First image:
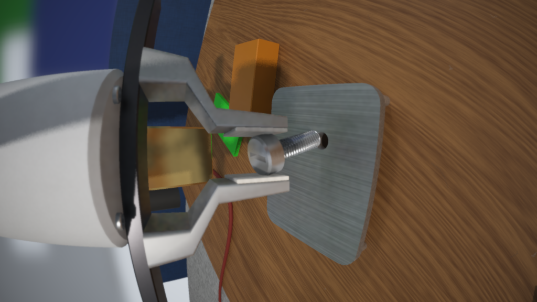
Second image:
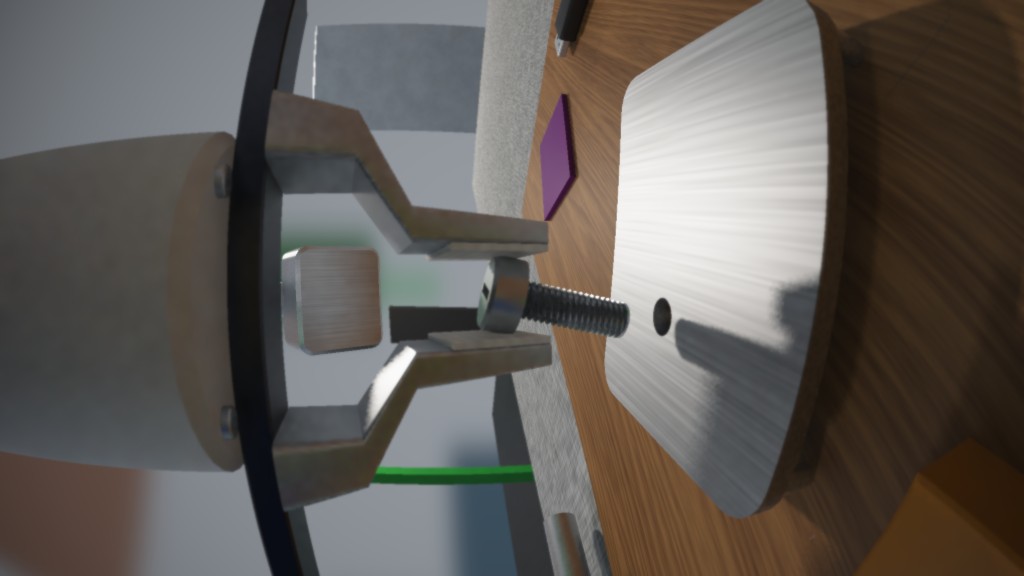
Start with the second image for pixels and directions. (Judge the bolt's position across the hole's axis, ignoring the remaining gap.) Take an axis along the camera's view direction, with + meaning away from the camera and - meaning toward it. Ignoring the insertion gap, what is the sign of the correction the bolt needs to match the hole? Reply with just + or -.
-
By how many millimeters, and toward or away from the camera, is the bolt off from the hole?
2.9 mm away from the camera.
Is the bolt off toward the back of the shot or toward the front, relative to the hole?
Toward the back
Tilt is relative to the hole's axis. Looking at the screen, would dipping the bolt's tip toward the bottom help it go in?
No
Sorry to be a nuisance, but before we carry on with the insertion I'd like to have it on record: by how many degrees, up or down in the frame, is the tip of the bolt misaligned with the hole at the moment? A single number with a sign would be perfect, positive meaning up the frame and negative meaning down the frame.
-11°
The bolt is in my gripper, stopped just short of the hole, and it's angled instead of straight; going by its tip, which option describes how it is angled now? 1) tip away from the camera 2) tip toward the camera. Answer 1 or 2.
1
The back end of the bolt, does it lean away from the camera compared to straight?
No
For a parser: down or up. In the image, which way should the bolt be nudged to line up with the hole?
up
